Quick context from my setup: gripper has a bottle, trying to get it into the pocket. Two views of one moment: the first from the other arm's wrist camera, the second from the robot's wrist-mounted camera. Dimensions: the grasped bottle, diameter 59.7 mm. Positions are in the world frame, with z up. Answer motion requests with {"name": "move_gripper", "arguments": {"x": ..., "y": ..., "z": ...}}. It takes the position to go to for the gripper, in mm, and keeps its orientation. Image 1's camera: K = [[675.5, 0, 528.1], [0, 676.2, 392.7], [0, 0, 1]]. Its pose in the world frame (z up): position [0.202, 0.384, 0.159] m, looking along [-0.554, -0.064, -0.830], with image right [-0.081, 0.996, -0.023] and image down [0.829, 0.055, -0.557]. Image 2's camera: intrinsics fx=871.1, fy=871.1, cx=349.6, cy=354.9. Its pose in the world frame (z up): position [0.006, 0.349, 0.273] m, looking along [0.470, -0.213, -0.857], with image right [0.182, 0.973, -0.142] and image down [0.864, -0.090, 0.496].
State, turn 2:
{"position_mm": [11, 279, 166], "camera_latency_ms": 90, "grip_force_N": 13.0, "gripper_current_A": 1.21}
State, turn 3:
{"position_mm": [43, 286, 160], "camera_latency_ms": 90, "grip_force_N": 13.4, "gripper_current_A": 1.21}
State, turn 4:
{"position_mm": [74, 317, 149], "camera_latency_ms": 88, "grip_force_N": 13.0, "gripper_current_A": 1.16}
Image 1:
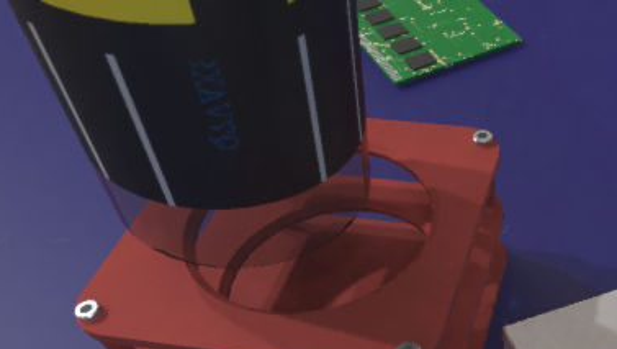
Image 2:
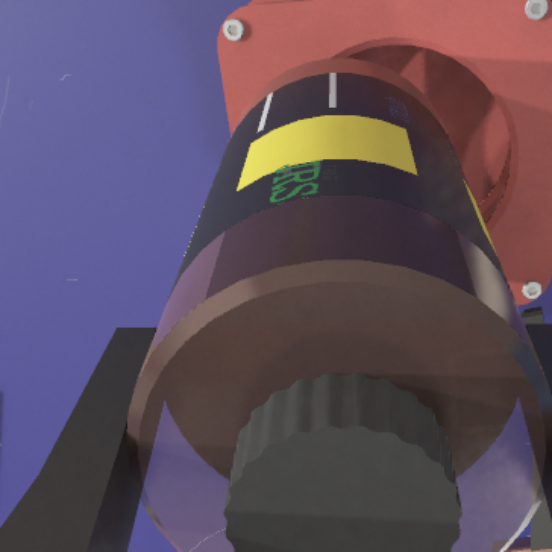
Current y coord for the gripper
317 mm
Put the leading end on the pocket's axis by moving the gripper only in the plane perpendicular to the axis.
{"name": "move_gripper", "arguments": {"x": 76, "y": 331, "z": 149}}
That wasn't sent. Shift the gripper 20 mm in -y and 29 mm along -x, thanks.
{"name": "move_gripper", "arguments": {"x": 45, "y": 297, "z": 149}}
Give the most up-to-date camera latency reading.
88 ms
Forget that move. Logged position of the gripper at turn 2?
[11, 279, 166]
